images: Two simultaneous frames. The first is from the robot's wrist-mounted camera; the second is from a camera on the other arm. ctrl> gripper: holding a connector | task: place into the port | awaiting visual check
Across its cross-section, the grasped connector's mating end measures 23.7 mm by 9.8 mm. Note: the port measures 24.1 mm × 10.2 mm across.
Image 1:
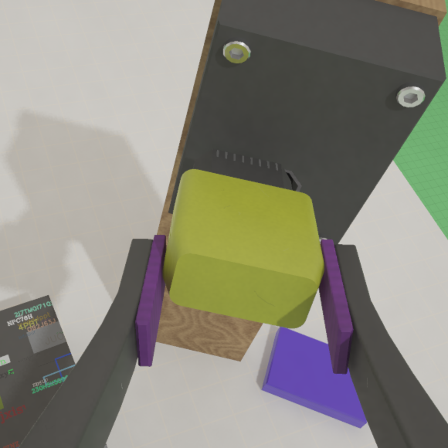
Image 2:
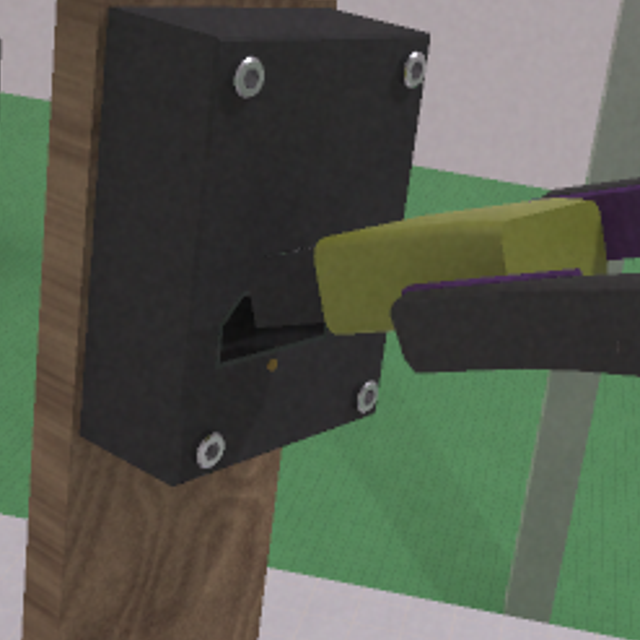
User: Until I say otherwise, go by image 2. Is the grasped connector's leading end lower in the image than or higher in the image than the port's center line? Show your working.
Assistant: Tip at (302,281), port at (276,318)
Gap along the axis ≈ 7.9 mm
Pushed straight in, it lands at (265,266)
Its miss has a component of 44.0 px toward the top of the picture
Scale that way ≈ 6.39 px/mm
Offset = 44.0 / 6.39 = 6.9 mm
Answer: Higher
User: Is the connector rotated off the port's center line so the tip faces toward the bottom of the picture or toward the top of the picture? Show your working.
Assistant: Tip at (302,281)
30 mm back along its center line: (463,264)
If it were straight, that would be at (460,344)
The difference has a component of 74.5 px toward the top of the picture
At about 7.22 px/mm, that's 74.5 / 7.22 = 10.3 mm
Its rear end leans asin(10.3 / 30) = 20° that way, so its tip points toward the bottom of the picture
Answer: Down
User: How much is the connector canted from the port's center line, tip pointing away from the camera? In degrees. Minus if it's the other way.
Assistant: 8
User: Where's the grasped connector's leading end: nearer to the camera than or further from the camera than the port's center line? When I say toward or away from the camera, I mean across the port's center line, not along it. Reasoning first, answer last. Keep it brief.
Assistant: Image 2: tip at (302,281), port at (276,318)
Image 1: tip at (242,173), port at (252,177)
Let g be the gap along the axis, d the offset away from image 2's camera, and s the offset downward in image 2
s ≈ -6.9 mm
In image 2 it looks 1.4 mm out along the axis: 0.78 g + 0.62 d + 0.01 s = 1.4
In image 1 it looks -2.6 mm across the axis (right is positive): 0.83 d - 0.56 s = -2.6
Solving: g = 8.1 mm, d = -7.8 mm
Answer: Nearer
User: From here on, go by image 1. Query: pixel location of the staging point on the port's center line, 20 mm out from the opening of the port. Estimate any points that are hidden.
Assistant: (244,239)
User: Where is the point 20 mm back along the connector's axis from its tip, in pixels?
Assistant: (242,217)
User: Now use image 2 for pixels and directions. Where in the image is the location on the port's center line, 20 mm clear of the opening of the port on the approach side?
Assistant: (372,359)
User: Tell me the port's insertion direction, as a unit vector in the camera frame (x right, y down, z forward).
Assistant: [-0.79, -0.32, 0.53]
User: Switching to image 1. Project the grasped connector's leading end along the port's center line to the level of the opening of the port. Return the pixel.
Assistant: (245,149)
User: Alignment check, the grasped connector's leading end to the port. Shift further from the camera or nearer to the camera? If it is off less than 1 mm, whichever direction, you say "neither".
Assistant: Further
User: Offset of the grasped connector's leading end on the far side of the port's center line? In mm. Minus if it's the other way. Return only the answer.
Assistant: -10.0
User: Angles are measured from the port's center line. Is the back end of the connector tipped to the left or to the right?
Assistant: right
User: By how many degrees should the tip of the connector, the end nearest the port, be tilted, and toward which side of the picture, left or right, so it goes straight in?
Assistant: 4° to the right
